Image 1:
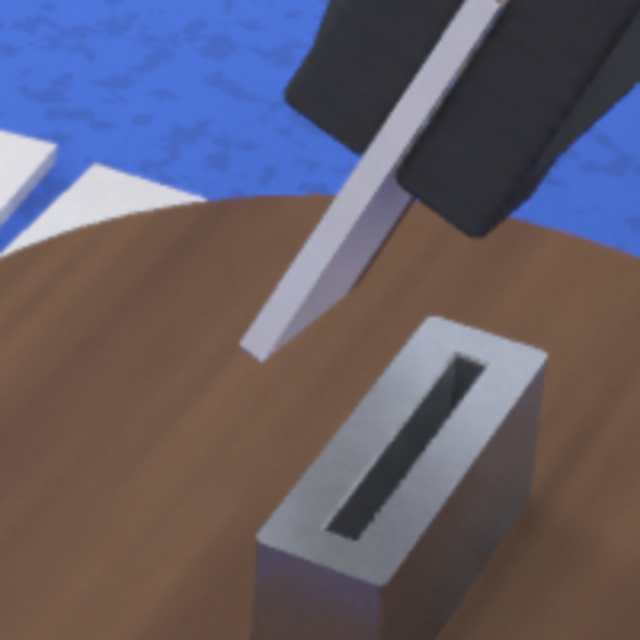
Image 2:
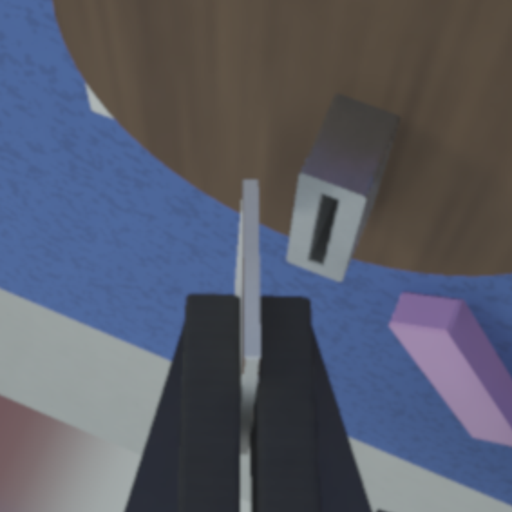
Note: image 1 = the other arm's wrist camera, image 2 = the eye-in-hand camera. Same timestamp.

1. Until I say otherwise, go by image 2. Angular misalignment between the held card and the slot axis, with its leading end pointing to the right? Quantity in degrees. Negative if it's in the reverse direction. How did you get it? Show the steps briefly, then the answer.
Leading end at (245, 236)
30 mm back along its center line: (246, 398)
If it were straight, that would be at (167, 410)
The difference has a component of 67.5 px to the right
At about 7.01 px/mm, that's 67.5 / 7.01 = 9.6 mm
Its rear end leans asin(9.6 / 30) = 19° that way, so its leading end points to the left
So: -19
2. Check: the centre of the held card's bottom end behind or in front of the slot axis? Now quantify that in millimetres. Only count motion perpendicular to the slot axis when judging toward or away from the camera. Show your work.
Image 2: leading end at (245, 236), slot at (322, 232)
Image 1: leading end at (301, 314), slot at (408, 442)
Let g be the gap along the axis, d the offset away from image 2's camera, and s the offset to the right in image 2
s ≈ -10.7 mm
In image 2 it looks 5.0 mm out along the axis: 0.91 g + 0.42 d + 0.01 s = 5.0
In image 1 it looks 8.6 mm out along the axis: 0.8 g - 0.54 d - 0.27 s = 8.6
Solving: g = 6.2 mm, d = -1.3 mm
So: in front, 1.3 mm
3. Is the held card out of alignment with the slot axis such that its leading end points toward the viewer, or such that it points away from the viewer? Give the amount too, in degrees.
away, 22 degrees
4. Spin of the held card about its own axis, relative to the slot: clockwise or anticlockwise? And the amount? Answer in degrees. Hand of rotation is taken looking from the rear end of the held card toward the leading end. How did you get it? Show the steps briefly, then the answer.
Across its leading end, its midline runs from (239, 236) to (252, 236)
Matched to the slot, that would run from (239, 235) to (252, 236)
So it's rolled about 1° anticlockwise
So: anticlockwise, 1 degree
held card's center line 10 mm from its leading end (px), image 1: (370, 211)
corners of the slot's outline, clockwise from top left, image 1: (455, 353), (486, 363), (356, 539), (324, 527)
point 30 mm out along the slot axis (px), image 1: (440, 97)
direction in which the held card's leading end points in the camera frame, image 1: [-0.50, 0.81, 0.30]
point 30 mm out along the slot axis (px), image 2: (248, 403)
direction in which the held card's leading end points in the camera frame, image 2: [0.02, -0.83, 0.55]
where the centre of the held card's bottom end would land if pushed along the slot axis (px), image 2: (261, 201)
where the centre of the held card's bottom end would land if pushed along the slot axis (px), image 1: (296, 381)
